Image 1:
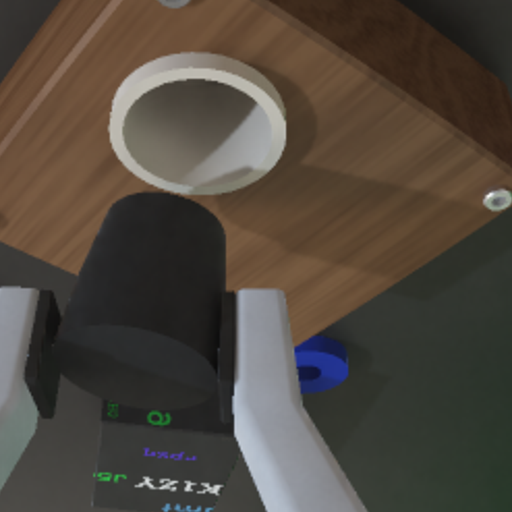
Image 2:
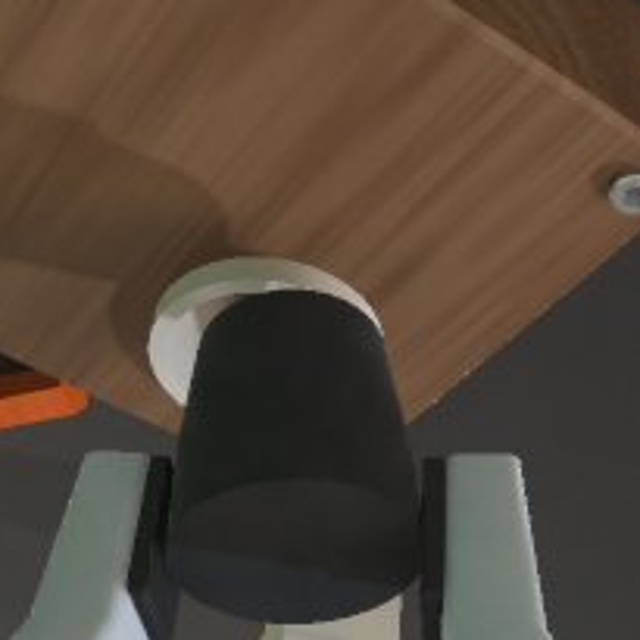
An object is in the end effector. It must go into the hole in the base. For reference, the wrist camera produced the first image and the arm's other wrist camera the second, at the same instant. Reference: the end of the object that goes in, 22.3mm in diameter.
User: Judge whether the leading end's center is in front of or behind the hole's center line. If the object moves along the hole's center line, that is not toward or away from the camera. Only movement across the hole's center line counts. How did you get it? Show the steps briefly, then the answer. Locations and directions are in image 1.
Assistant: Image 1: leading end at (164, 232), hole at (197, 136)
Image 2: leading end at (291, 355), hole at (264, 363)
Let g be the gap along the axis, d the offset away from image 1's camera, and s the offset to the right in image 1
s ≈ -3.9 mm
In image 1 it looks 15.2 mm out along the axis: 0.7 g + 0.71 d + 0.02 s = 15.2
In image 2 it looks -1.1 mm out along the axis: 0.76 g - 0.65 d + 0.07 s = -1.1
Solving: g = 9.4 mm, d = 12.3 mm
Answer: behind
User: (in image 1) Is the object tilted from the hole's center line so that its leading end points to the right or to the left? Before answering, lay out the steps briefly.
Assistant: Leading end at (164, 232)
20 mm back along its center line: (140, 342)
If it were straight, that would be at (155, 342)
The difference has a component of 15.6 px to the left
At about 7.08 px/mm, that's 15.6 / 7.08 = 2.2 mm
Its back end leans asin(2.2 / 20) = 6° that way, so its leading end points to the right
Answer: right
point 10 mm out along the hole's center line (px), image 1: (194, 184)
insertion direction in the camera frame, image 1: [0.04, -0.75, 0.66]
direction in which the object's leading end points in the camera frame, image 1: [0.15, -0.75, 0.64]
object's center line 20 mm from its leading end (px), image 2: (295, 515)
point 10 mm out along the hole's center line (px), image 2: (254, 431)
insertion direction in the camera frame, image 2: [0.05, -0.73, 0.68]
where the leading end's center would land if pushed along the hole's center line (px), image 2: (299, 290)
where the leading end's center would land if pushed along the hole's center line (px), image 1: (168, 188)
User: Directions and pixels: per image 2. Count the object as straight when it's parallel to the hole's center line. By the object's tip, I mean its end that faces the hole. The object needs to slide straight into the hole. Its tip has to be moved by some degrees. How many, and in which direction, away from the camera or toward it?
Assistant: 2 degrees, toward the camera.
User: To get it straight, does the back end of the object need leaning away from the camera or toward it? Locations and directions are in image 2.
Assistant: Away from the camera
